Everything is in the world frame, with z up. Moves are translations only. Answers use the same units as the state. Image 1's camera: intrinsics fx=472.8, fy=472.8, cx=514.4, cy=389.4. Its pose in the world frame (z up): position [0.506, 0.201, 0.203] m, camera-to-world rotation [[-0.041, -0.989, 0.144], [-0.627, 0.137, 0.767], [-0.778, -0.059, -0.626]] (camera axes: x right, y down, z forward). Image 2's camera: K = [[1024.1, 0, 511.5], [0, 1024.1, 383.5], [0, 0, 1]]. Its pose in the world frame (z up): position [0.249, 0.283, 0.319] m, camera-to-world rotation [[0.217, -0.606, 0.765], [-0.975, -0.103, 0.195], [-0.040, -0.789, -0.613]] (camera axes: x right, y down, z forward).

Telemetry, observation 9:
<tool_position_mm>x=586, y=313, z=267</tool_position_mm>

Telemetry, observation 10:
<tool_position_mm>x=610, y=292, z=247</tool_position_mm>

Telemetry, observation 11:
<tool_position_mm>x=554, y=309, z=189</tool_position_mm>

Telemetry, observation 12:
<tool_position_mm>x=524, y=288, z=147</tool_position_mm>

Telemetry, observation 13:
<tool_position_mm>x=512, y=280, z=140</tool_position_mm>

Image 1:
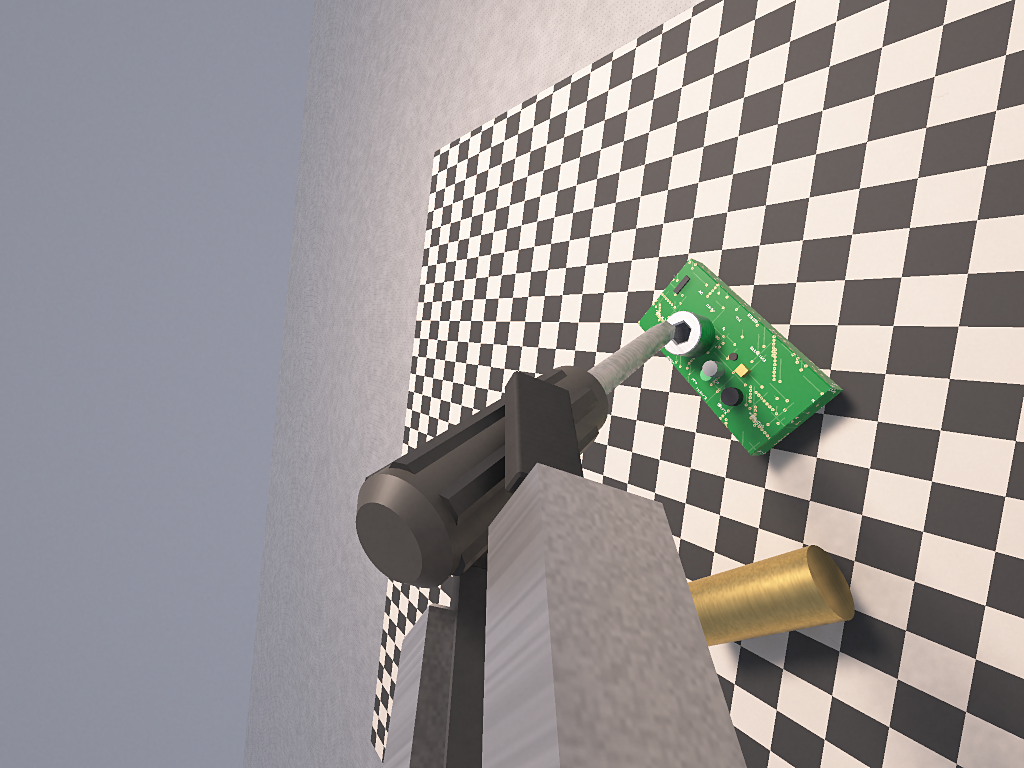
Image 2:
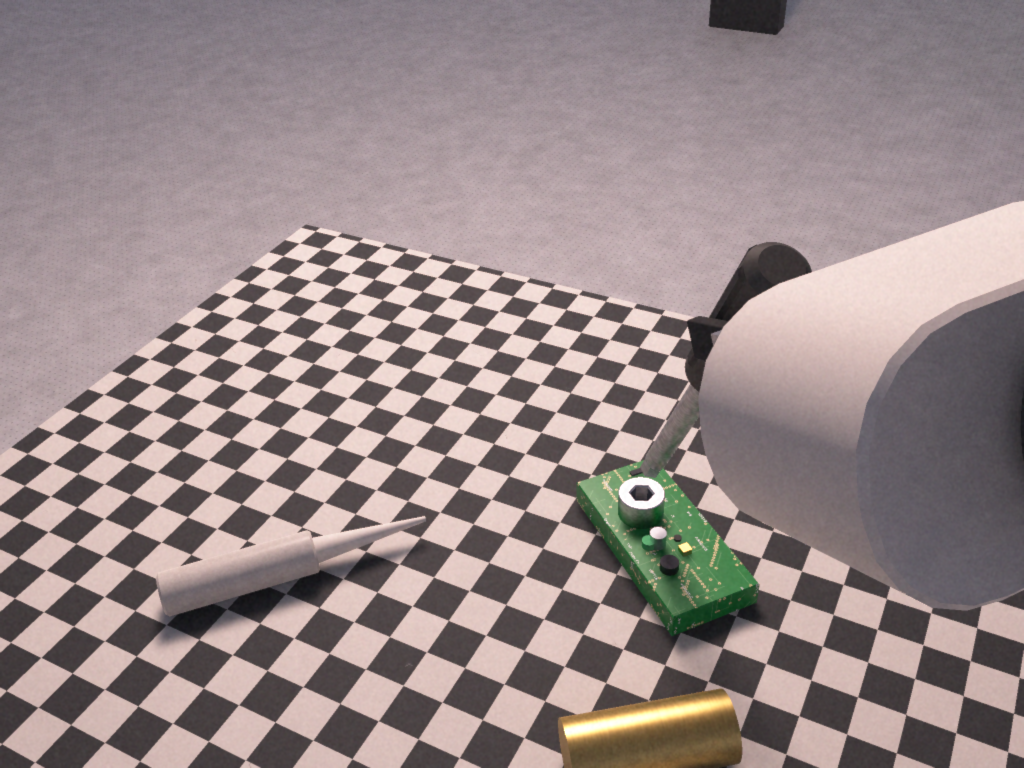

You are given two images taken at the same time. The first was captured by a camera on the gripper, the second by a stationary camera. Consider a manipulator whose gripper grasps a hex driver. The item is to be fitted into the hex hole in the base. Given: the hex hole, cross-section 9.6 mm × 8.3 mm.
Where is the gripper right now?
x=512, y=280, z=140
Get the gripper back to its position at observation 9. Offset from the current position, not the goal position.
x=74, y=33, z=127
